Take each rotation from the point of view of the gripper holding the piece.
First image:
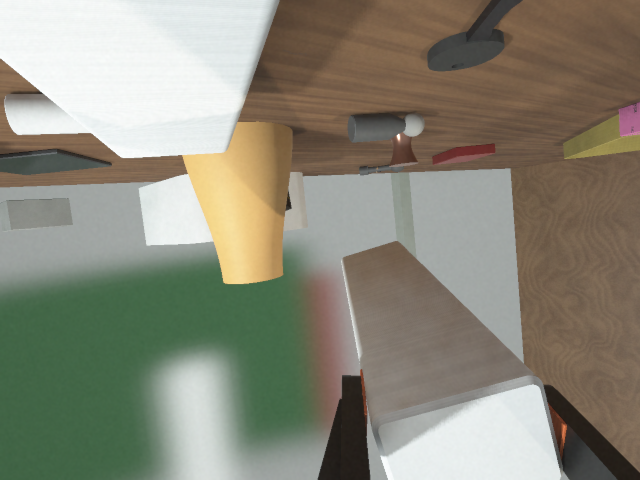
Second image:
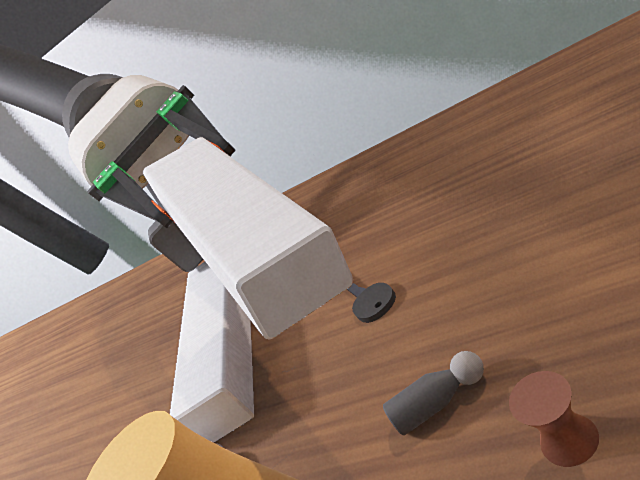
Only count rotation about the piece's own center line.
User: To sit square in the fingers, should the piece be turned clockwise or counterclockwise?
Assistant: clockwise
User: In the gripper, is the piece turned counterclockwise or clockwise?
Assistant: counterclockwise
